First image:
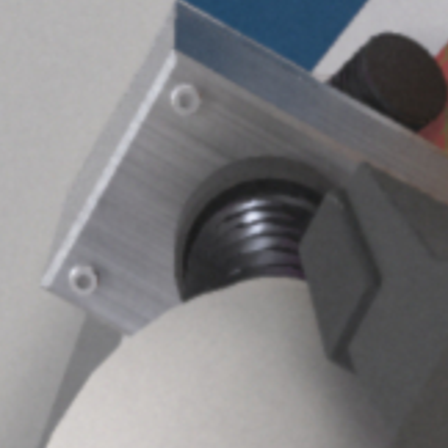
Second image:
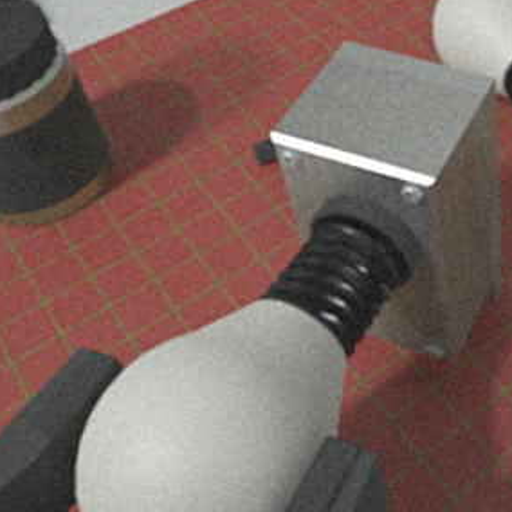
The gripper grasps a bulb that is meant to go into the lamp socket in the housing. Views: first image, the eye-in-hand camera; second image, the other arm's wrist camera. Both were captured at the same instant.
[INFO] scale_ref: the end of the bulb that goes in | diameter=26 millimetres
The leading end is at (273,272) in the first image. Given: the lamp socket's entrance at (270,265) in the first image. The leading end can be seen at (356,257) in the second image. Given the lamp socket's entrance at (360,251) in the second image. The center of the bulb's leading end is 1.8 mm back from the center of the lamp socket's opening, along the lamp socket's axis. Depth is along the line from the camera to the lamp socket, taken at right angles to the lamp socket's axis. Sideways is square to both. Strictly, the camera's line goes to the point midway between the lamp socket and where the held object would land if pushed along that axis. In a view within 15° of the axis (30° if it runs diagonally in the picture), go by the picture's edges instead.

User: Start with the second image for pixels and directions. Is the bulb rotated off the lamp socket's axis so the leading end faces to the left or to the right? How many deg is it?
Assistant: 4° right
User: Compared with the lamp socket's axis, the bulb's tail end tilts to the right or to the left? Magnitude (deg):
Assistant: 4° left
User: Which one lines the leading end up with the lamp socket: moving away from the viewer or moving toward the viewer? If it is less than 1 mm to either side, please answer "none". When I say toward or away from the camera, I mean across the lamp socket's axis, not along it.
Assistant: none
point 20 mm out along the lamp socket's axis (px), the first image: (283,339)
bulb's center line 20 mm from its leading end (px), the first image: (277,351)
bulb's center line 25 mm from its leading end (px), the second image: (300,335)
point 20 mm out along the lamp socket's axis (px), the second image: (320,314)
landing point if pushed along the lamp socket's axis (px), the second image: (360,252)
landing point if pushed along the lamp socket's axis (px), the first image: (271,266)
